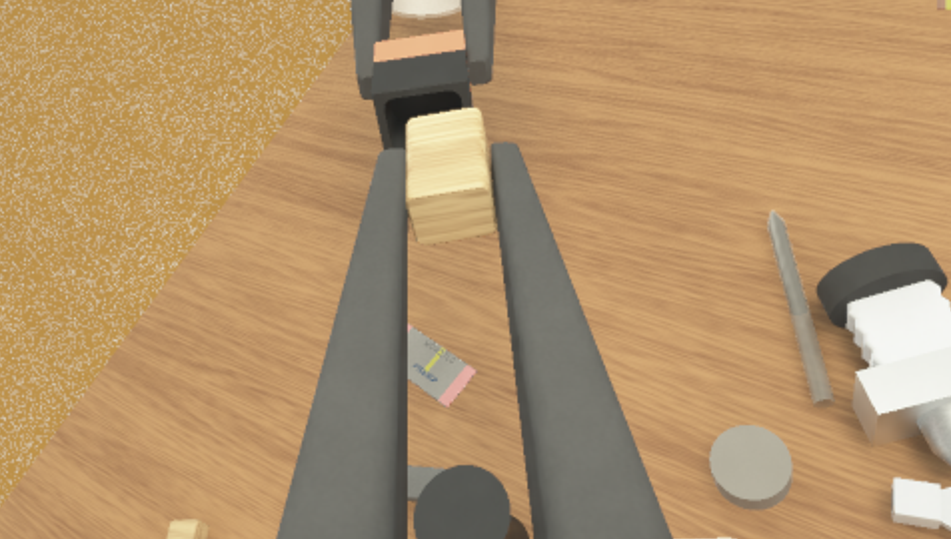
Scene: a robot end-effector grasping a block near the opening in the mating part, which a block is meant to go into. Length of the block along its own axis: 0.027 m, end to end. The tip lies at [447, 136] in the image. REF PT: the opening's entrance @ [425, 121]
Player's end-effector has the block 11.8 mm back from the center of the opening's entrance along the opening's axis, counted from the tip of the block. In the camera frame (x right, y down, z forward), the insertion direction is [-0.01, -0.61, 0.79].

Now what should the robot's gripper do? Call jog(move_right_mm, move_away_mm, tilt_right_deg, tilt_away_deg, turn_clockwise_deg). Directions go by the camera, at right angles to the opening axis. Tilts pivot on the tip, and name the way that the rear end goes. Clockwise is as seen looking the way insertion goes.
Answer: jog(-4.6, 3.3, 0, -1, 3)
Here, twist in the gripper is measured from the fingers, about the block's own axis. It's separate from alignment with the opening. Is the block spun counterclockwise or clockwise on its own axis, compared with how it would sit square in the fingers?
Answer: Counterclockwise
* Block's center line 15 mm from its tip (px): [450, 178]
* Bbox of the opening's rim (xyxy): [381, 89, 467, 152]
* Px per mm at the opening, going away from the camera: 3.9
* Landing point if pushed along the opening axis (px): [446, 107]
